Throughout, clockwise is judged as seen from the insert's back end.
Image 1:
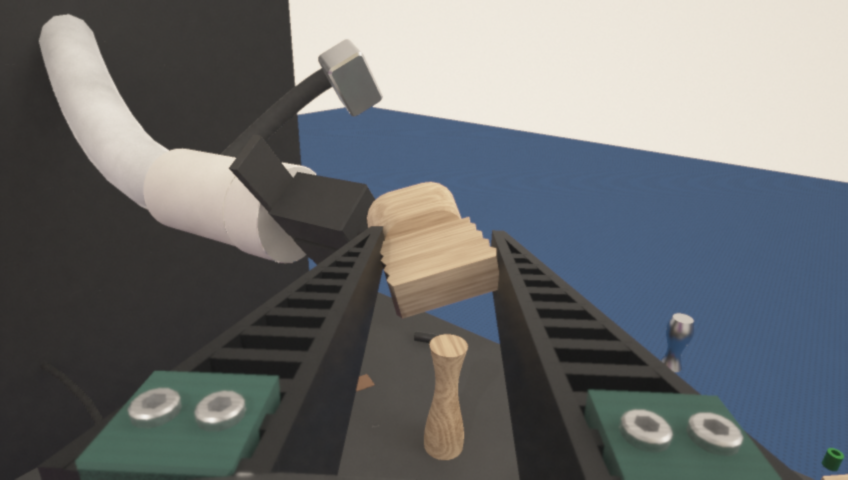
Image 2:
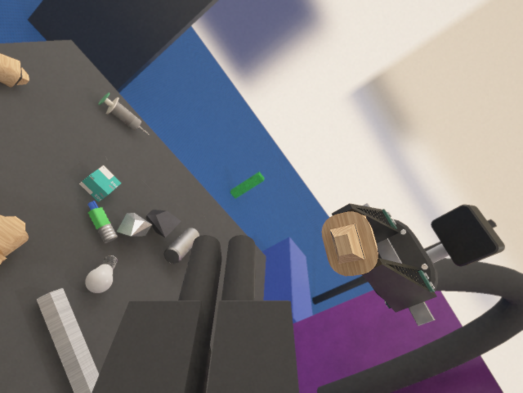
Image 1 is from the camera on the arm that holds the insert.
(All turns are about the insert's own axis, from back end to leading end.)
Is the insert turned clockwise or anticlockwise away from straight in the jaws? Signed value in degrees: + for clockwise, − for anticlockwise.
-14.2
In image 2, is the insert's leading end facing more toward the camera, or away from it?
toward
